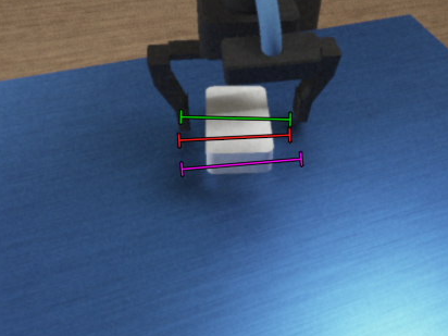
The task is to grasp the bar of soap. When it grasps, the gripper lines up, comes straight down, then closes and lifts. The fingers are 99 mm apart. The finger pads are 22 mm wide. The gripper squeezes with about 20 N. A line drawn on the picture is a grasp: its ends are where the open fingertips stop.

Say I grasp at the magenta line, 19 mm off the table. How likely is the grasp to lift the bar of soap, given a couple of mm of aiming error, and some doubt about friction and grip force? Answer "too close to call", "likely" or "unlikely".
unlikely
